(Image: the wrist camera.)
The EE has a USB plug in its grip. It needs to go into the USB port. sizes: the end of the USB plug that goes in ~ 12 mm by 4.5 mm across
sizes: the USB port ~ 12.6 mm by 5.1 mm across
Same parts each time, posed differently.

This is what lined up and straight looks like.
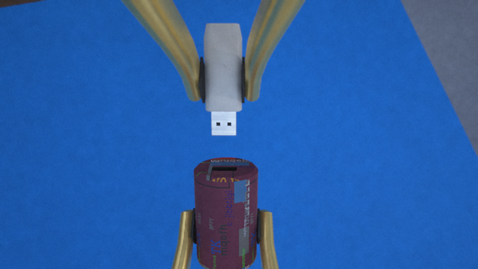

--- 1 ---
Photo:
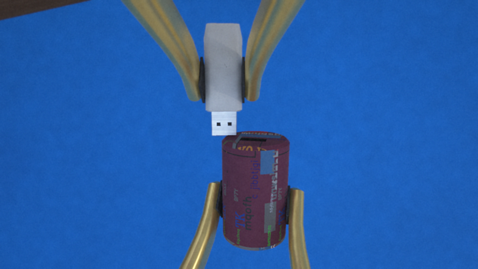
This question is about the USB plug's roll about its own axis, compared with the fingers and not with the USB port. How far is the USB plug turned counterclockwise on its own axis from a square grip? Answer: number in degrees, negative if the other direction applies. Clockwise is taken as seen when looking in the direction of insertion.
5.1
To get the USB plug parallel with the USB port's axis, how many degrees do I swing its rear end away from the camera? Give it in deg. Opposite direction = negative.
0.0
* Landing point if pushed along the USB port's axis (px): (224, 137)

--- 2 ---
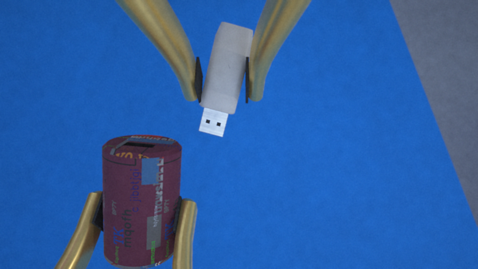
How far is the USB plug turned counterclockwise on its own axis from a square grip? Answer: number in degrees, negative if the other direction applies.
0.3
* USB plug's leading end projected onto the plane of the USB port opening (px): (210, 140)

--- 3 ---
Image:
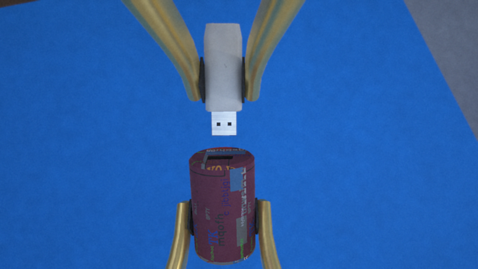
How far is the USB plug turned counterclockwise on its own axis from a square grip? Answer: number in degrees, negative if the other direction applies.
3.6
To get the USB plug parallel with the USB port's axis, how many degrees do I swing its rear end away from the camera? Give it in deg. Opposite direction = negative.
0.0
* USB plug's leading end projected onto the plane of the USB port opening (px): (224, 156)

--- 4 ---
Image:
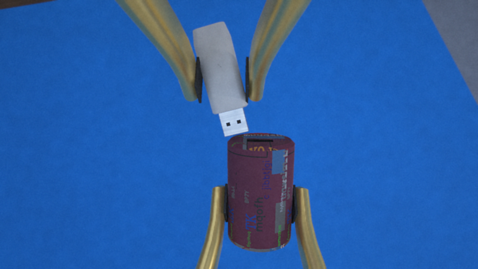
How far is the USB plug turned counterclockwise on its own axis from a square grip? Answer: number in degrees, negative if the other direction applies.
-4.9
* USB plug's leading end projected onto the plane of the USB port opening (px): (237, 139)
